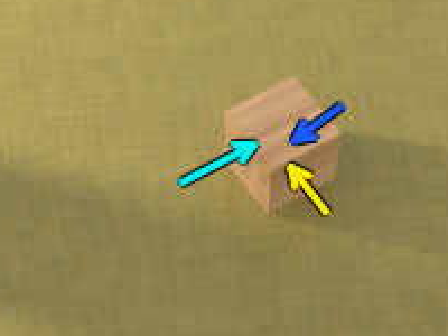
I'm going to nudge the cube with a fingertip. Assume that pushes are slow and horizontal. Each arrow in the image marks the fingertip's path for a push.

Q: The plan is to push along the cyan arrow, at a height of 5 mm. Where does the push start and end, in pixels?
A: From (182, 182) to (254, 144)

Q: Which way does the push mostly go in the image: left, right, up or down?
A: right

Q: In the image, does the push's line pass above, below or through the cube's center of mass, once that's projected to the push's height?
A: Above it

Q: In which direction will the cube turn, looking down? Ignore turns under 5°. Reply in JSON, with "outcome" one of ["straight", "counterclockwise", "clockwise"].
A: {"outcome": "clockwise"}
